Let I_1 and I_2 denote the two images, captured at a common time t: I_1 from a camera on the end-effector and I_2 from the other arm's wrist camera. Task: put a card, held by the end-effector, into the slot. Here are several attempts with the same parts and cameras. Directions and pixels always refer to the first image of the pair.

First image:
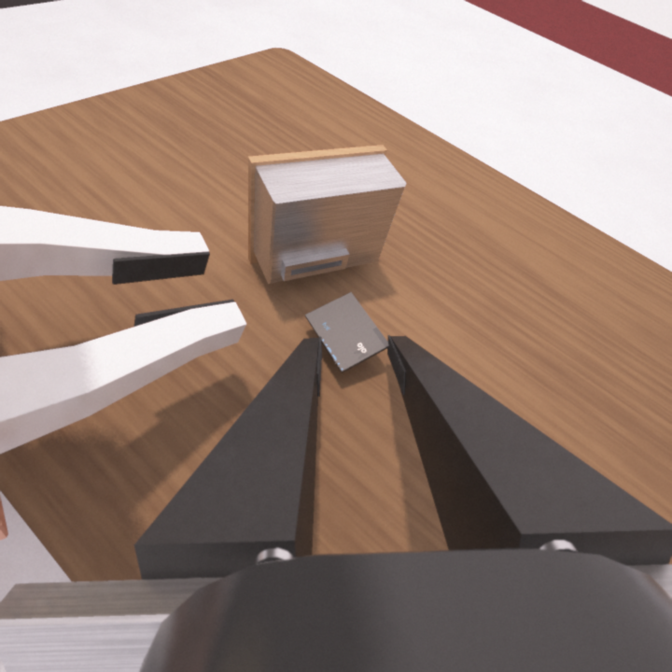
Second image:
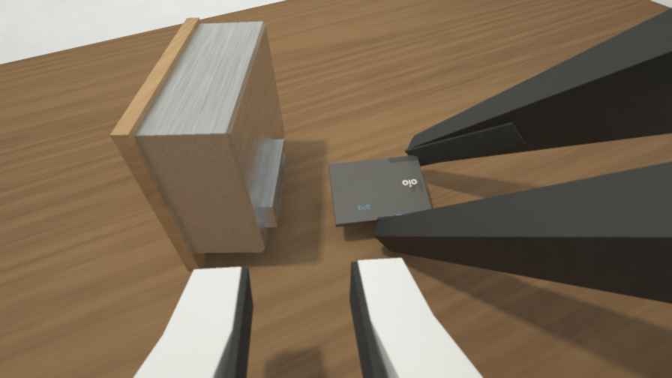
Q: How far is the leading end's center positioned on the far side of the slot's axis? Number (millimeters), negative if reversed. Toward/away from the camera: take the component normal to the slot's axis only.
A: 6

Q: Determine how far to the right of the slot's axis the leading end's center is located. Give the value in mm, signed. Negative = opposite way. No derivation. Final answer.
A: -3

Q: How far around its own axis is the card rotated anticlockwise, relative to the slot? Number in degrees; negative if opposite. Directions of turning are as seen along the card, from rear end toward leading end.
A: 12

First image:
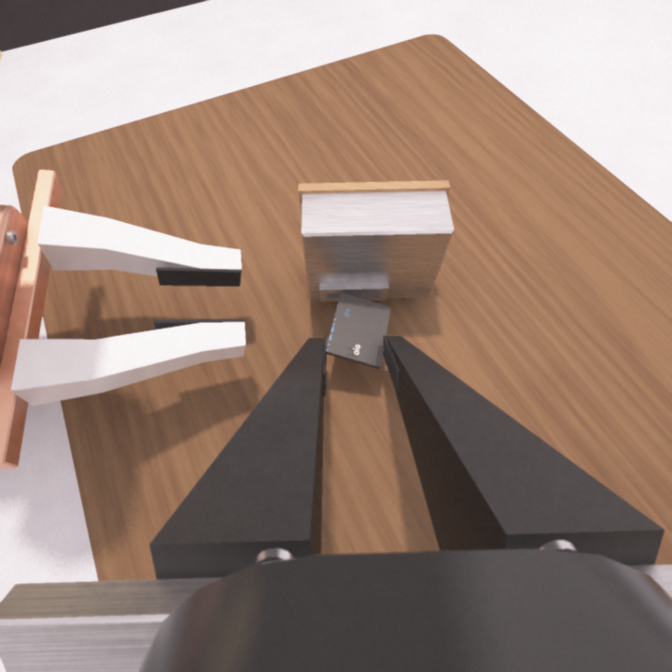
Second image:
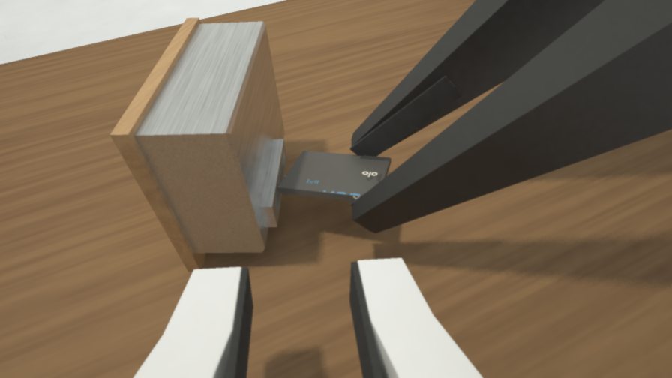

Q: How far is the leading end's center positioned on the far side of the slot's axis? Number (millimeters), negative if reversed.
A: 1

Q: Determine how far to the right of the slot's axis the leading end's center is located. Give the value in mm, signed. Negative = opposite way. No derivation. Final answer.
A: 5

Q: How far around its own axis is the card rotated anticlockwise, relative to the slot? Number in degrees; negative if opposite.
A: -12

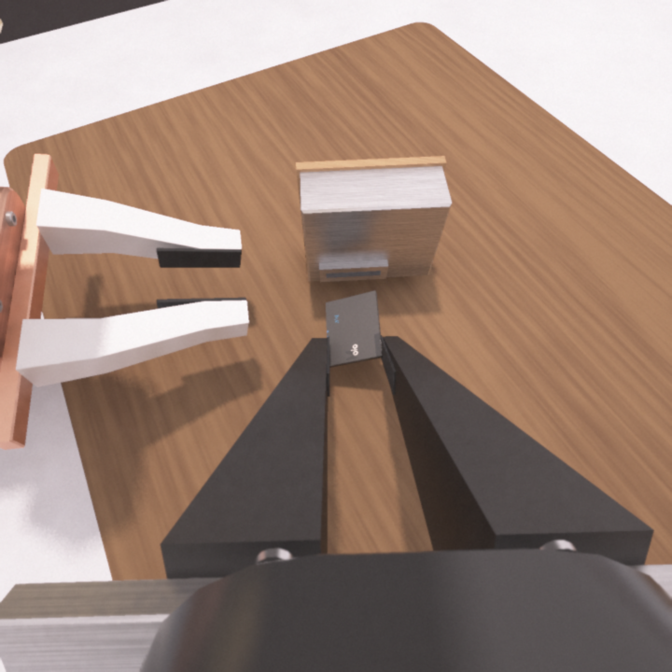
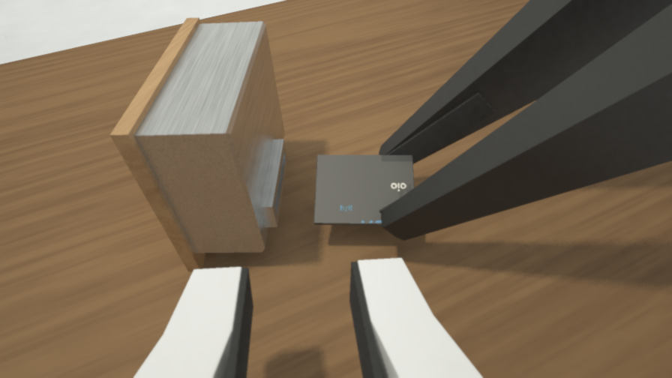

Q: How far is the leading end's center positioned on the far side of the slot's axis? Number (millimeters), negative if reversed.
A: 2

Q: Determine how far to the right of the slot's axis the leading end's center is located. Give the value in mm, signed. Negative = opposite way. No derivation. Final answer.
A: -2

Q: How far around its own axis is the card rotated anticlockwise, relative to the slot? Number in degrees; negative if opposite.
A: 22
